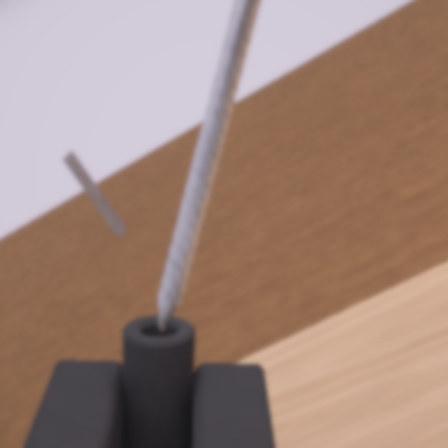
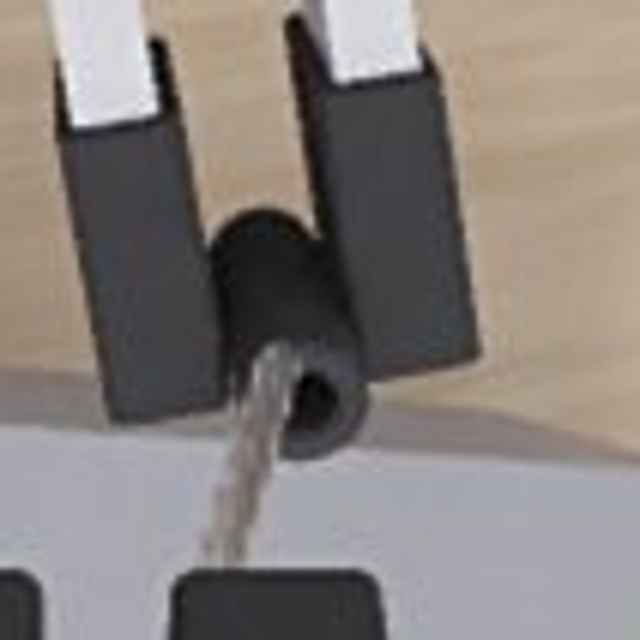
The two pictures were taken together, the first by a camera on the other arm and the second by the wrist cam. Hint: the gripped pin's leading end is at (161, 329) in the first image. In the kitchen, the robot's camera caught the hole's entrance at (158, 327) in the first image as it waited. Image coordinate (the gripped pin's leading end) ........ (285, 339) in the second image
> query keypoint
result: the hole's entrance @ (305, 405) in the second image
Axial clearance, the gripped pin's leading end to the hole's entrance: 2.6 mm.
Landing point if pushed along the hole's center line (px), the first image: (161, 350)
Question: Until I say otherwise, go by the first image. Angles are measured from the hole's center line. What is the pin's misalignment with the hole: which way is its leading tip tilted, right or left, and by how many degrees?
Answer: Left, 13 degrees
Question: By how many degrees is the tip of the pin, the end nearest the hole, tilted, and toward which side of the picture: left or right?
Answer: 13° to the left
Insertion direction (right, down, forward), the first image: [-0.02, 0.98, 0.21]
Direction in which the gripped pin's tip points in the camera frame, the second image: [0.14, -0.27, 0.95]
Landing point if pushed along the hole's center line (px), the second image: (281, 323)
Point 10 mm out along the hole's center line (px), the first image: (159, 249)
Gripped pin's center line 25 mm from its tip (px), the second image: (232, 520)
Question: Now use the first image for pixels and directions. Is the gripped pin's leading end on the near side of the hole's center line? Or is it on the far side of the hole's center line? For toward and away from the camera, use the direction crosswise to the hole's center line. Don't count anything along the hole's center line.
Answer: Near side
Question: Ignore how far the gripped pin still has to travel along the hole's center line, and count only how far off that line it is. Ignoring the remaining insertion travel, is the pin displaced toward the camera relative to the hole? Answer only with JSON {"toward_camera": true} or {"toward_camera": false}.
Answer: {"toward_camera": true}
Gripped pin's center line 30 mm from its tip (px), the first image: (229, 72)
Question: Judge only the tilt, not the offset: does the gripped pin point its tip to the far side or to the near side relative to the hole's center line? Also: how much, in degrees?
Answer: Far side, 3°
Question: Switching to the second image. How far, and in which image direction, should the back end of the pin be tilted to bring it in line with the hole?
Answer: 13° to the right
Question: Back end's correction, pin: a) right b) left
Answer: a
